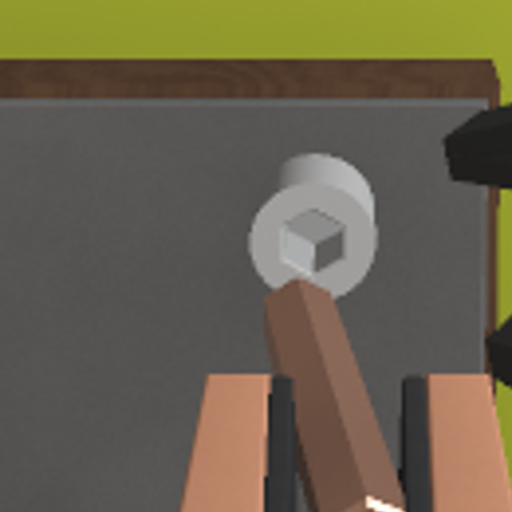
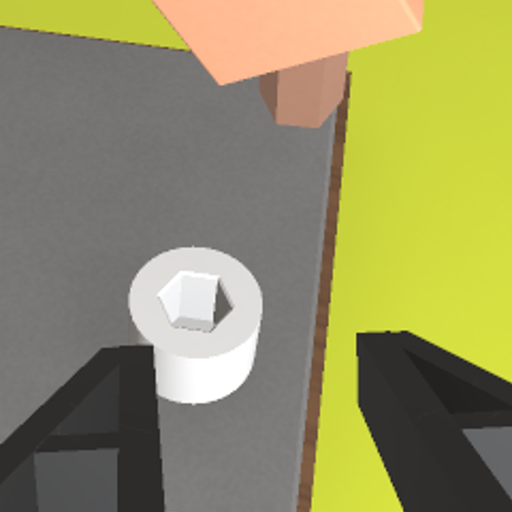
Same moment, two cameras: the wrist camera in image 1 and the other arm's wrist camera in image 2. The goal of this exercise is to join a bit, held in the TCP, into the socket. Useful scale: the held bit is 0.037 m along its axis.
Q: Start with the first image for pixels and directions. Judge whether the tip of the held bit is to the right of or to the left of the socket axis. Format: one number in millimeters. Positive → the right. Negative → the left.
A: -1.2

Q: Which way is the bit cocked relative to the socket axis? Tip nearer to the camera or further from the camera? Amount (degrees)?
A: nearer, 3°

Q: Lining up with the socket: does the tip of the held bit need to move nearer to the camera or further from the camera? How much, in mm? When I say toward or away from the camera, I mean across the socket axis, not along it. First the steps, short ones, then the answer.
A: The first image: tip at (296, 310), socket at (312, 242)
The second image: tip at (300, 98), socket at (195, 301)
Let g be the gap along the axis, d the offset away from the first image's camera, and s the offset to the right in the first image
s ≈ -1.2 mm
In the first image it looks 6.6 mm out along the axis: 0.39 g + 0.92 d + 0.01 s = 6.6
In the second image it looks 20.0 mm out along the axis: 0.56 g + 0.11 d - 0.82 s = 20.0
Solving: g = 35.5 mm, d = -7.9 mm
Answer: further, 7.9 mm

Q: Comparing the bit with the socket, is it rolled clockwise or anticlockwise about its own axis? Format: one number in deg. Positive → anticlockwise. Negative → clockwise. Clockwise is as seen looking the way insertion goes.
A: 0

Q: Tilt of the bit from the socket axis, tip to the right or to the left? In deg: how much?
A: left, 11°
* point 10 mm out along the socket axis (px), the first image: (310, 277)
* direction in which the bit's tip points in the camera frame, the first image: [-0.19, -0.22, 0.96]
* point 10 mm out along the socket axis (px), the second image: (200, 250)
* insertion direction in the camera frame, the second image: [-0.02, 0.59, 0.80]
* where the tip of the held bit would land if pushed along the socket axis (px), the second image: (264, 306)
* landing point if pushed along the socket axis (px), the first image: (307, 181)
